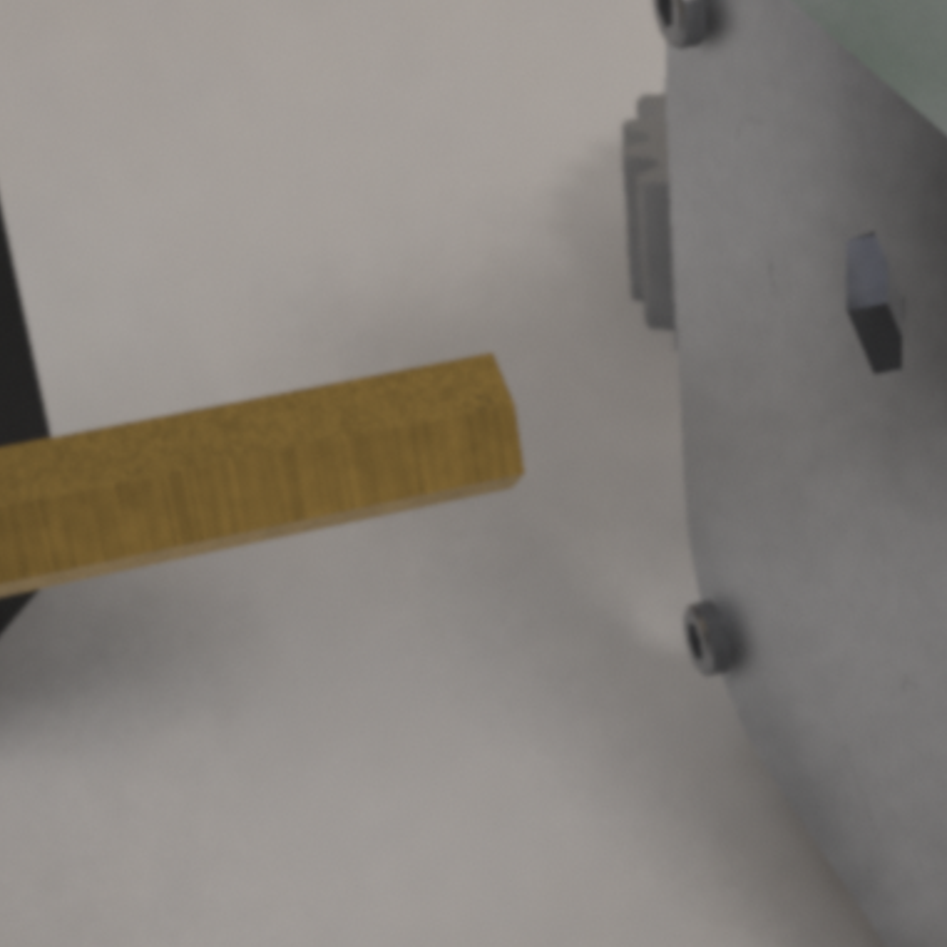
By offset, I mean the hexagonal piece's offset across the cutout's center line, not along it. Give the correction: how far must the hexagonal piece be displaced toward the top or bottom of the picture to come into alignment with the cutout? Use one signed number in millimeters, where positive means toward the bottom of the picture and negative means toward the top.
-2 mm
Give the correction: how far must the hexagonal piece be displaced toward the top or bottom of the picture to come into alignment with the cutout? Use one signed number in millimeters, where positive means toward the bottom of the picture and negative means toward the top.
-2 mm
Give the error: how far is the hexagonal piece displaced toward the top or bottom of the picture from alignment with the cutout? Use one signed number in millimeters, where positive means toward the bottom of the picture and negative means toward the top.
+2 mm
